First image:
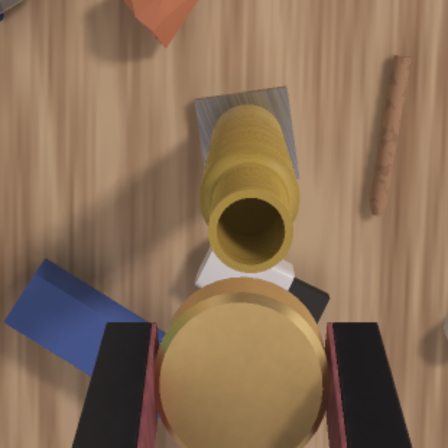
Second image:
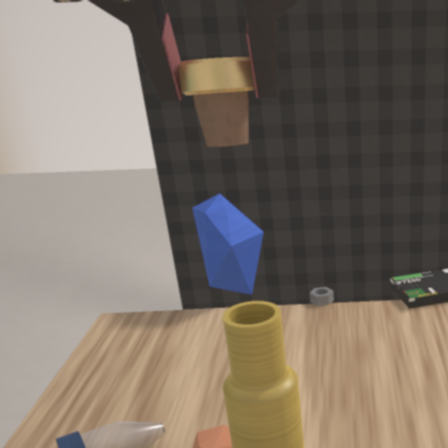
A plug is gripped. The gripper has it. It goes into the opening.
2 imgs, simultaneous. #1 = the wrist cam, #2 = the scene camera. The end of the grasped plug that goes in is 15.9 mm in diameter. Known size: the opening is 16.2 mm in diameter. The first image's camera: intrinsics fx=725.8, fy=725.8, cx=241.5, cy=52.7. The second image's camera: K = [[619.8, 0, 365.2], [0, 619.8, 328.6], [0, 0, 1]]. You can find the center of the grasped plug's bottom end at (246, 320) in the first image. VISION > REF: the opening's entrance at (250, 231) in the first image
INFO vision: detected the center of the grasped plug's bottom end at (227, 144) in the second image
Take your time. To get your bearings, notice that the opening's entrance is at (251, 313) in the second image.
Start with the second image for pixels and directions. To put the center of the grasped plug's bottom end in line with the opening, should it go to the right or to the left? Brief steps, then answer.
Tip at (227, 144), opening at (251, 313)
Gap along the axis ≈ 57.0 mm
Pushed straight in, it lands at (248, 308)
Its miss has a component of 2.2 px to the left
Scale that way ≈ 2.89 px/mm
Offset = 2.2 / 2.89 = 0.8 mm
Answer: Right
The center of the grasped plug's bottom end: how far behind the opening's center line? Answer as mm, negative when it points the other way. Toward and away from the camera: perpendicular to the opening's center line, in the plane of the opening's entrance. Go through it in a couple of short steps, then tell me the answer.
The second image: tip at (227, 144), opening at (251, 313)
The first image: tip at (246, 320), opening at (250, 231)
Let g be the gap along the axis, d the offset away from the second image's camera, and s the offset to the right in the second image
s ≈ -0.8 mm
In the second image it looks 53.1 mm out along the axis: 0.9 g + 0.44 d = 53.1
In the first image it looks 13.6 mm out along the axis: 0.31 g - 0.95 d - 0.1 s = 13.6
Solving: g = 56.9 mm, d = 4.3 mm
Answer: 4.3
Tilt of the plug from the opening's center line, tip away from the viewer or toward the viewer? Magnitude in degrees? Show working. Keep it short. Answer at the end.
If it were straight, the plug would be seen about 79° from end-on
It's seen about 86° from end-on
Its tail end leans 86 - 79 = 7° away from the viewer, so its tip points toward the viewer
Answer: Toward, 7°
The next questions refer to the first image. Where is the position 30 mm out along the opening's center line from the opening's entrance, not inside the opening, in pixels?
(252, 280)
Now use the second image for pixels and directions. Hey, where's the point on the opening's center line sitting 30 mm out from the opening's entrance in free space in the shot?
(241, 231)
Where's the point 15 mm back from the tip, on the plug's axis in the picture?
(220, 92)
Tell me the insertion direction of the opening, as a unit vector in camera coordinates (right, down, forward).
[0.03, 0.88, 0.47]
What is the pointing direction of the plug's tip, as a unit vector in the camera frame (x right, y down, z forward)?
[0.07, 0.93, 0.37]
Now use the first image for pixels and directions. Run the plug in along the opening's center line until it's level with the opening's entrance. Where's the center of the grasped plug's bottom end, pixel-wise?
(244, 214)
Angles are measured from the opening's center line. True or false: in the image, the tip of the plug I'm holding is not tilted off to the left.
True
